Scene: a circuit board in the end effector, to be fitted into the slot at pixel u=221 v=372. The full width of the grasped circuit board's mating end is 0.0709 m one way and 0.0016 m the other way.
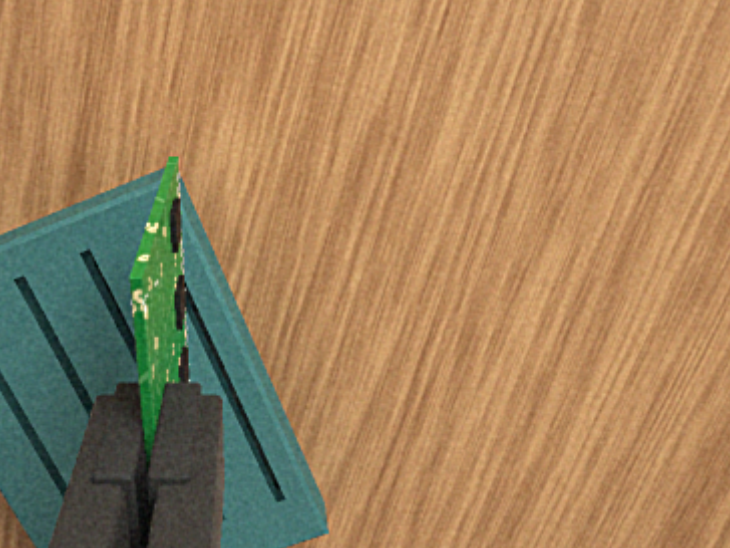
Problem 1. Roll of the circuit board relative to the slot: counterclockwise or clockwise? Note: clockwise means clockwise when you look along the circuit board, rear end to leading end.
clockwise
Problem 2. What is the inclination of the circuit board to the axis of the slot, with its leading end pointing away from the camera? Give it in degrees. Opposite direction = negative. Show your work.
Leading end at [183, 336]
10 mm back along its center line: [178, 363]
If it were straight, that would be at [179, 358]
The difference has a component of 5.4 px farther from the camera
At about 4.98 px/mm, that's 5.4 / 4.98 = 1.1 mm
Its rear end leans asin(1.1 / 10) = 6° that way, so its leading end points closer to the camera
Answer: -6
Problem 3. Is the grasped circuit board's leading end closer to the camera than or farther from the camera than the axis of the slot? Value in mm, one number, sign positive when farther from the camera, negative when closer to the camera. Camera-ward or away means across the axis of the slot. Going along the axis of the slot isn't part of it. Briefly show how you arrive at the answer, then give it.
Leading end at [183, 336], slot at [221, 372]
Gap along the axis ≈ 15.9 mm
Pushed straight in, it lands at [189, 307]
Its miss has a component of 61.2 px closer to the camera
Scale that way ≈ 4.28 px/mm
Offset = 61.2 / 4.28 = 14.3 mm
Answer: -14.3
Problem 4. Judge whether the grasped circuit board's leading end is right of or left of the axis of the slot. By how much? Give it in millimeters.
8.6 mm left
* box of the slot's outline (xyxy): [148, 225, 284, 500]
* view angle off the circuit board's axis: 30 degrees
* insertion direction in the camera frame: [-0.01, -0.40, 0.92]
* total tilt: 6 degrees
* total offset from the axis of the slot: 16.7 mm
